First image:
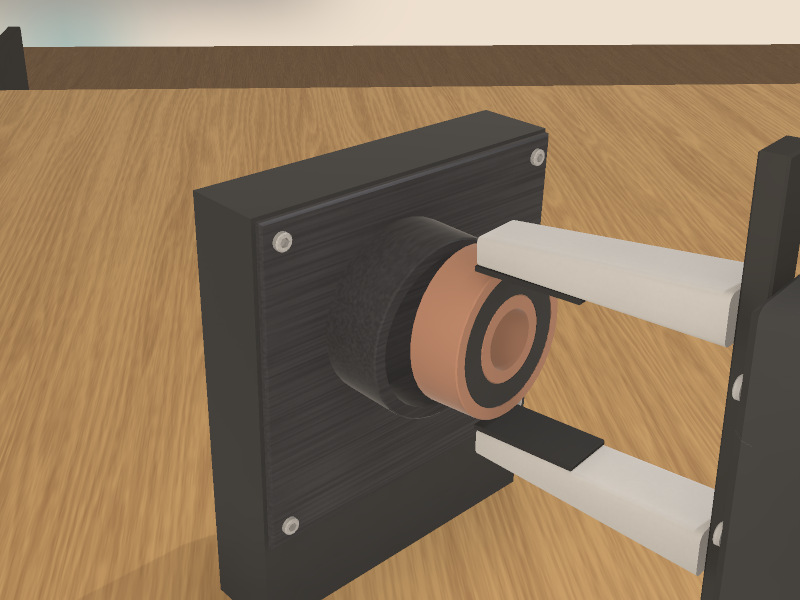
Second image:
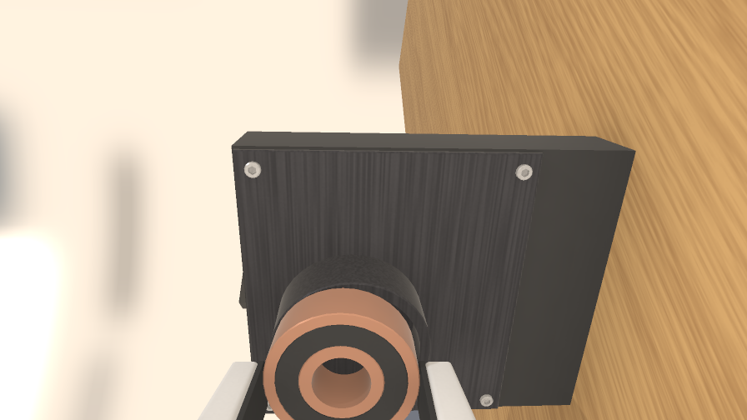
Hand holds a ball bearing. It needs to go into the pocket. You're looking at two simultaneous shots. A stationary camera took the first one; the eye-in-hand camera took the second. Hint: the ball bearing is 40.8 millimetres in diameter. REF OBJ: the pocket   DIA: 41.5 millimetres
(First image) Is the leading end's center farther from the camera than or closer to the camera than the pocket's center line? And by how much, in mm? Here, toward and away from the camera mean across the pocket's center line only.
farther, 1.1 mm
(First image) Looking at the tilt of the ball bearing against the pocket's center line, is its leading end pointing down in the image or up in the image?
down
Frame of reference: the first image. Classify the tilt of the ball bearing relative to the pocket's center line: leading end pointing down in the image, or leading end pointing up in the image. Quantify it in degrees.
down, 5°
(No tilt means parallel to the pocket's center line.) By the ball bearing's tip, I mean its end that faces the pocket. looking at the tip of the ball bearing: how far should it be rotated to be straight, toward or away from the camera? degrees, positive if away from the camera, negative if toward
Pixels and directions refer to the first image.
+2°
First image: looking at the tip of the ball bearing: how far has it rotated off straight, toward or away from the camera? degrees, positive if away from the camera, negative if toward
-2°
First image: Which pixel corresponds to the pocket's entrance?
(446, 330)
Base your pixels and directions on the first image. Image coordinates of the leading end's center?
(464, 323)
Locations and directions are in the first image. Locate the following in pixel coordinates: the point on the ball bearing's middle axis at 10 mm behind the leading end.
(497, 335)
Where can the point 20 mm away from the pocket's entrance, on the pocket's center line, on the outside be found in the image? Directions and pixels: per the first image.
(507, 361)
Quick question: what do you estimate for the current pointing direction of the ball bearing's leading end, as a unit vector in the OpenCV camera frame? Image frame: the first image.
[-0.75, -0.27, 0.61]
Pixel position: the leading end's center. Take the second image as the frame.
(343, 351)
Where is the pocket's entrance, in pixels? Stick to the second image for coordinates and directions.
(351, 353)
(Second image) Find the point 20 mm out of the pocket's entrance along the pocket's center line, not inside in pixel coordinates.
(353, 405)
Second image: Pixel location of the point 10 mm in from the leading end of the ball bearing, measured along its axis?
(342, 374)
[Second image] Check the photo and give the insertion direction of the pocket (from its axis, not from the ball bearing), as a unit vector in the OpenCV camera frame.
[-0.05, -0.36, 0.93]
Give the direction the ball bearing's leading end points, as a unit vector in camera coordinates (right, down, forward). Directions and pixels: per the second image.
[0.00, -0.29, 0.96]
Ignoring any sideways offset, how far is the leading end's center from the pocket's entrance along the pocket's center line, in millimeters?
3.2 mm
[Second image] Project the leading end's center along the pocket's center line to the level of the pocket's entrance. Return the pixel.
(343, 344)
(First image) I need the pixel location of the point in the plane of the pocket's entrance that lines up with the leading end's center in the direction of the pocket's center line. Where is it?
(455, 318)
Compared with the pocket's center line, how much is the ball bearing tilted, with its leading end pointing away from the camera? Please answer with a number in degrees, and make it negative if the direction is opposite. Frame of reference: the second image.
5
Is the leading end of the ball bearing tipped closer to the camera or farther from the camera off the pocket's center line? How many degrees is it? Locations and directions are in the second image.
farther, 5°
